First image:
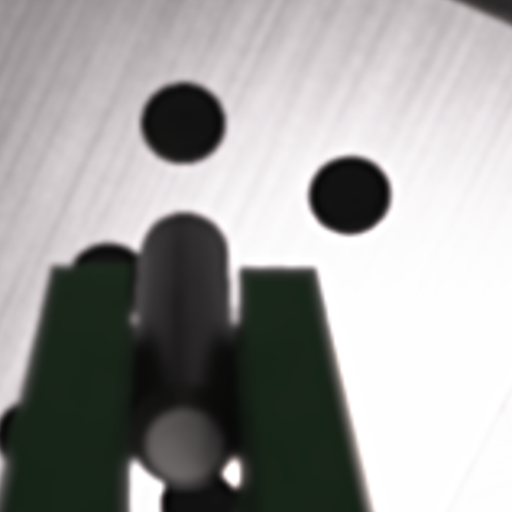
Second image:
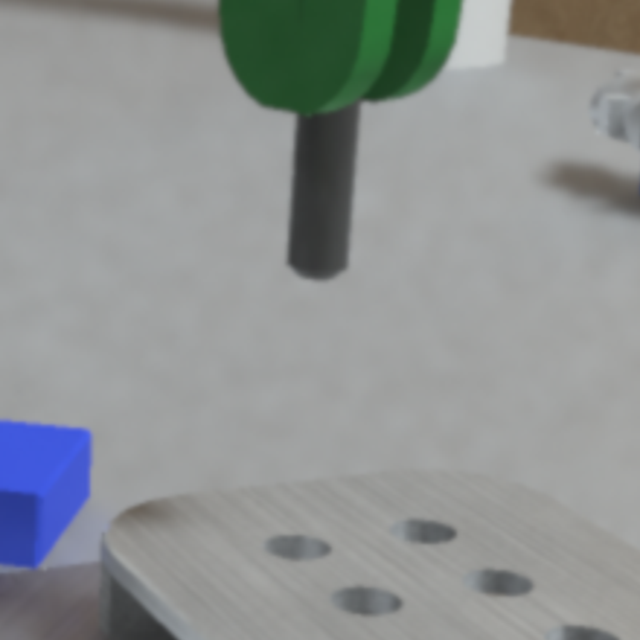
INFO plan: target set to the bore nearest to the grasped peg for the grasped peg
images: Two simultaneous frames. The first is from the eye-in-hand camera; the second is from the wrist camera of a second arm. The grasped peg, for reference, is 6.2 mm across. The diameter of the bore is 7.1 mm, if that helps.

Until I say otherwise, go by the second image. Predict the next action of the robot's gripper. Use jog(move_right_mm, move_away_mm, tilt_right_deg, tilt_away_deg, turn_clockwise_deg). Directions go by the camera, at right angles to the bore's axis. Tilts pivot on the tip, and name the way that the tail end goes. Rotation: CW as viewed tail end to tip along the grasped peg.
jog(-0.1, -0.1, 0, 0, 0)
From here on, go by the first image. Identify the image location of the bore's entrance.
(183, 123)
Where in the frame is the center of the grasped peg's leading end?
(184, 248)
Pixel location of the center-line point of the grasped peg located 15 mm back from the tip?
(184, 337)
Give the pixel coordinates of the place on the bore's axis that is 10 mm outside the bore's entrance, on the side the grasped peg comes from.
(183, 162)
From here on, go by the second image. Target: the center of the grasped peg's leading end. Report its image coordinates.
(316, 275)
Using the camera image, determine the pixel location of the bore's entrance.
(296, 547)
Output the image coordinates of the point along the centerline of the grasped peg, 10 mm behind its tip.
(323, 172)
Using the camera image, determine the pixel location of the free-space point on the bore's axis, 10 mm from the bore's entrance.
(303, 455)
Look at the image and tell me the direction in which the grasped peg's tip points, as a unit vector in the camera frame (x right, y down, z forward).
[-0.03, 0.92, 0.40]
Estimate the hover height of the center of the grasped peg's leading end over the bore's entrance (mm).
28.6
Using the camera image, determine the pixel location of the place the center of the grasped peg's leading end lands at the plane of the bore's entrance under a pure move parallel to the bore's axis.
(297, 547)
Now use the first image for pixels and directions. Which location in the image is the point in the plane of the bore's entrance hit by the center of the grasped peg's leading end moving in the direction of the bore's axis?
(184, 123)
